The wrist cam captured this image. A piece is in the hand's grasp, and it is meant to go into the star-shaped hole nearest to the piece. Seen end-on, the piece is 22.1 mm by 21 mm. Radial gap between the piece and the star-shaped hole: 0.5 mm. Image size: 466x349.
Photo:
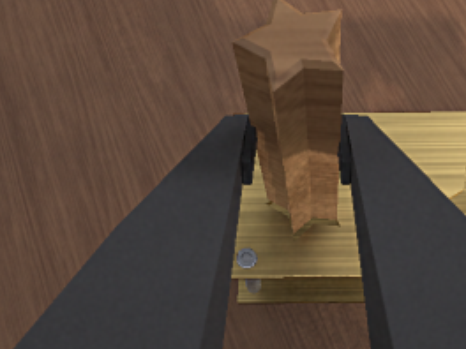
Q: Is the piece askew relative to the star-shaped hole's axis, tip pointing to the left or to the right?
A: Right
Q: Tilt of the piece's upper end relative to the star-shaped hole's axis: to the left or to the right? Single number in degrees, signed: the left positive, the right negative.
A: 2
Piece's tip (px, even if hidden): (305, 199)
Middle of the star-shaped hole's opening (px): (306, 203)
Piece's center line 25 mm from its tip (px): (303, 169)
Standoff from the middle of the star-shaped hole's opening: 2.6 mm
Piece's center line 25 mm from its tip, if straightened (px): (306, 169)
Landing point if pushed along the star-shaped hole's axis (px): (305, 202)
